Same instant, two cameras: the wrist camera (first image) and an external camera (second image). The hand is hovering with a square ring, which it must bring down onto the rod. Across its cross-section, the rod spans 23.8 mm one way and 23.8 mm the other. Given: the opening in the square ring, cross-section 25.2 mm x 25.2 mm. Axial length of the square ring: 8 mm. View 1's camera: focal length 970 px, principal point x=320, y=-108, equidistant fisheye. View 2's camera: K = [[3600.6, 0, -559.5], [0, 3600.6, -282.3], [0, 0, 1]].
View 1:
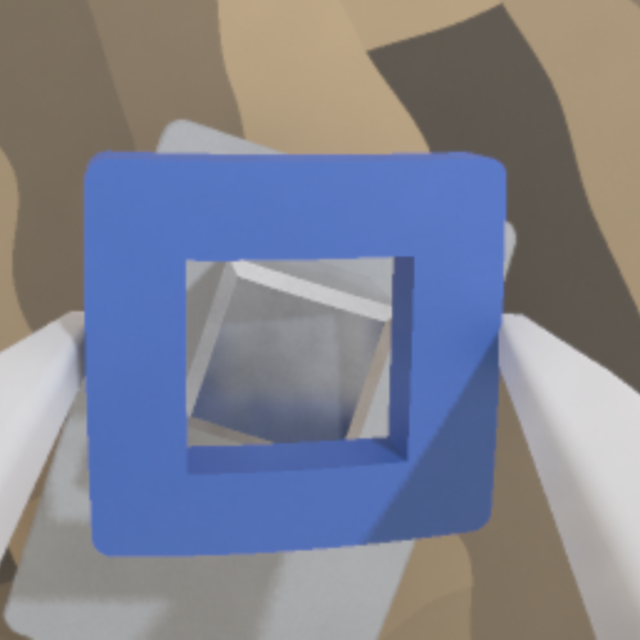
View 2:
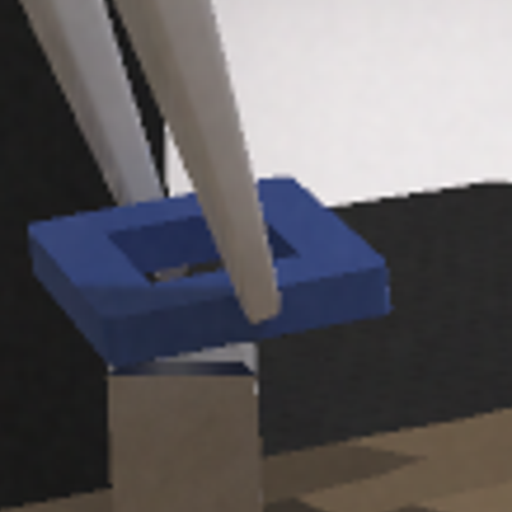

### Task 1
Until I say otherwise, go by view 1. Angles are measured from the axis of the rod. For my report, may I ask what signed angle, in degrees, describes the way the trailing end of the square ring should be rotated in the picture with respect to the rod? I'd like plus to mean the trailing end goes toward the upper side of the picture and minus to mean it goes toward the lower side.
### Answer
+7°
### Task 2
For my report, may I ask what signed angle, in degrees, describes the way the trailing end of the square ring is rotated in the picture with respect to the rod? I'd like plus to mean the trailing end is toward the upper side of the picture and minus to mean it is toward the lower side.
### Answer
-7°
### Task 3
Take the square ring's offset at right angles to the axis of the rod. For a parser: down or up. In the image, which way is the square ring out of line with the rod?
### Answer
up
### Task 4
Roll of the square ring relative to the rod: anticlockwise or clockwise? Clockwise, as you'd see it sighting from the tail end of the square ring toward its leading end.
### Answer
Anticlockwise
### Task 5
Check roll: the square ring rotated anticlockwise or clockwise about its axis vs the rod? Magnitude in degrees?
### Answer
Anticlockwise, 18°
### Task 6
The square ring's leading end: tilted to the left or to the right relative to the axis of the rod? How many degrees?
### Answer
Left, 9°
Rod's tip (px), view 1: x=288, y=370
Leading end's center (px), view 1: x=287, y=347
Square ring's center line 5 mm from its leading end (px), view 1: x=295, y=359
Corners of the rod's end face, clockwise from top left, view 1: x=237, y=276, x=385, y=321, x=338, y=460, x=190, y=416
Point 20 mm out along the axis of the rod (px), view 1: x=291, y=405
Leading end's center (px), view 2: x=206, y=291
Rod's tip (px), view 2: x=181, y=348
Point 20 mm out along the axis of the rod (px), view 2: x=176, y=228
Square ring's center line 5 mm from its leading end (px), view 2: x=203, y=263
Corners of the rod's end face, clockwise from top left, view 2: x=122, y=336, x=242, y=335, x=243, y=361, x=119, y=361
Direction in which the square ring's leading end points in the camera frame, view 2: [0.16, 0.97, 0.20]
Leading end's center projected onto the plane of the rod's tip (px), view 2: x=209, y=346
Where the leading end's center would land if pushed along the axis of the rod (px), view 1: x=286, y=335
